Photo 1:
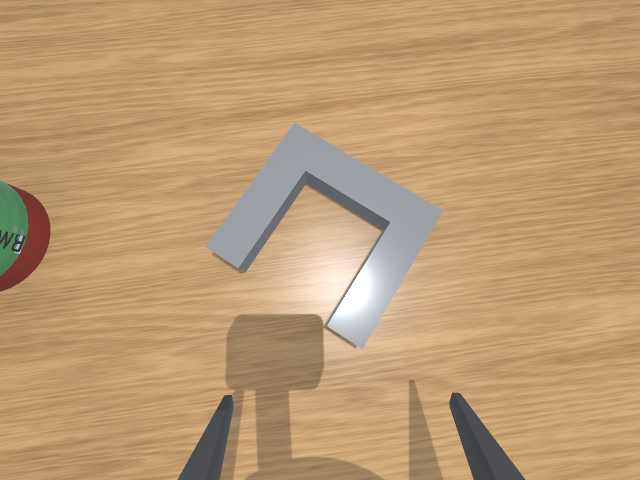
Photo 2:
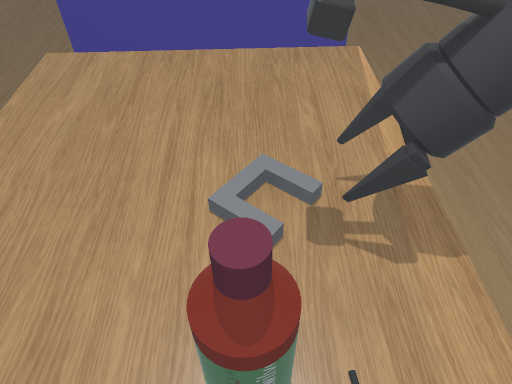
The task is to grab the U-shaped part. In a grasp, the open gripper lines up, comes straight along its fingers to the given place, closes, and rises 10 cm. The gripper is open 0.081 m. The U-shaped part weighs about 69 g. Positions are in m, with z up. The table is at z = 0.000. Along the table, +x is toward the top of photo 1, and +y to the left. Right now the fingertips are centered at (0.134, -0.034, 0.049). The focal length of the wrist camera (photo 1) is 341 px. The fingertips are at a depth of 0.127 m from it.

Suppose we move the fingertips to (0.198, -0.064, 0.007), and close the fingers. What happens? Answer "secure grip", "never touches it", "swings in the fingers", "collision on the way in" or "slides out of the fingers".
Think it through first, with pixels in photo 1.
Open fingertips: (315, 248) and (467, 248)
Their height above the table: 0.007 m
Way in: clear.
The fingers overlap it by 0.017 m from their tips.
Width at the pads: 0.035 m
Once gripped, the pads press on it head-on.
Weight: about 69 g
Center of mass: (333, 221)
The pads can hold that.
Answer: secure grip
